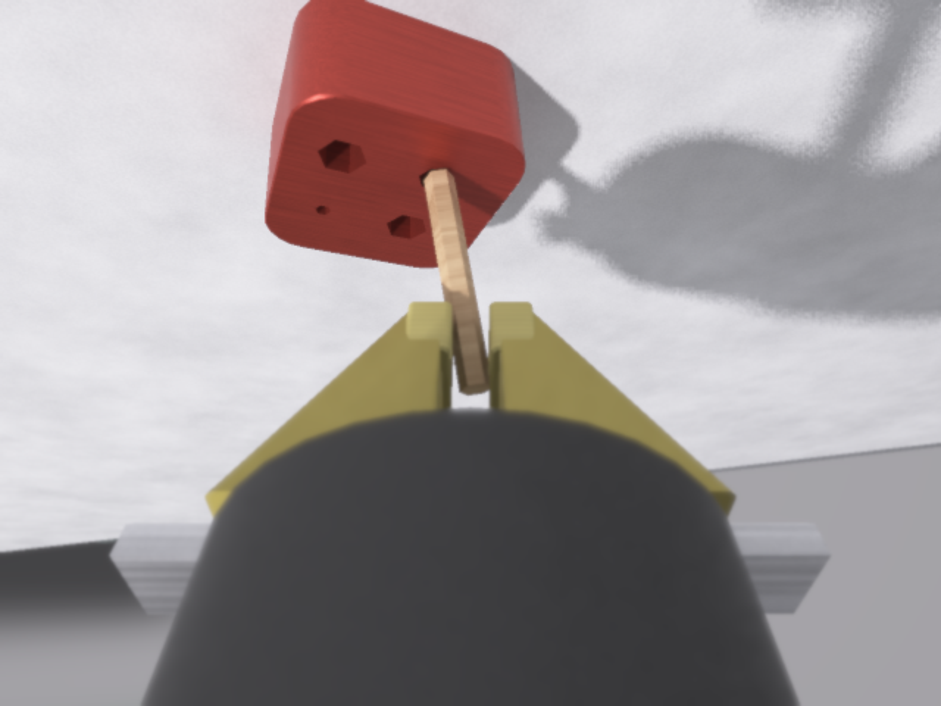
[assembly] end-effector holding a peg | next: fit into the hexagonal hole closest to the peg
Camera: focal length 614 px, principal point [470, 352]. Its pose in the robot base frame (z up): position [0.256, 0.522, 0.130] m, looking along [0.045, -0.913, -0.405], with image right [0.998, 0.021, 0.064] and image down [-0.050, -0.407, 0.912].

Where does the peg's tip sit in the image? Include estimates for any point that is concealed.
[439, 178]

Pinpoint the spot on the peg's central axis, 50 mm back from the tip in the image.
[472, 371]

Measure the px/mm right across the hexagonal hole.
4.1

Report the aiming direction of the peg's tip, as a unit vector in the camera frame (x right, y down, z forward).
[-0.16, -0.91, 0.39]

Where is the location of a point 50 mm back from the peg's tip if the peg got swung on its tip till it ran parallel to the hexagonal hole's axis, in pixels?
[449, 372]

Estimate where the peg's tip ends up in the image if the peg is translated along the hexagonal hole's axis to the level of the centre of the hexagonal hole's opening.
[438, 173]

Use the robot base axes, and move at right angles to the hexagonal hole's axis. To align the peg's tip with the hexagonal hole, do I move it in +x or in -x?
-x

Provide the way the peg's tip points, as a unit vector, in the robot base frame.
[-0.10, 0.01, -1.00]

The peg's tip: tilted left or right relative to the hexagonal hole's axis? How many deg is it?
Left, 6 deg

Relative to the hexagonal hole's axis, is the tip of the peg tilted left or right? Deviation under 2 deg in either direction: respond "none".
Left

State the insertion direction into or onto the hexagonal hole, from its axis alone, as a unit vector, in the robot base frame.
[0.00, 0.00, -1.00]

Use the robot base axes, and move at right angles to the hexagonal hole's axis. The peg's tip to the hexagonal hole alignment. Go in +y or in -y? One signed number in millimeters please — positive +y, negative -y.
-2.0

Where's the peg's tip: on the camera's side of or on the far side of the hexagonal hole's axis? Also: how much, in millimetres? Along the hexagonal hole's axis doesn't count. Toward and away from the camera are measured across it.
Camera's side, 2.0 mm

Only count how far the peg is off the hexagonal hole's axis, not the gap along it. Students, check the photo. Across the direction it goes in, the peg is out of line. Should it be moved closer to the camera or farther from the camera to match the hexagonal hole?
Farther
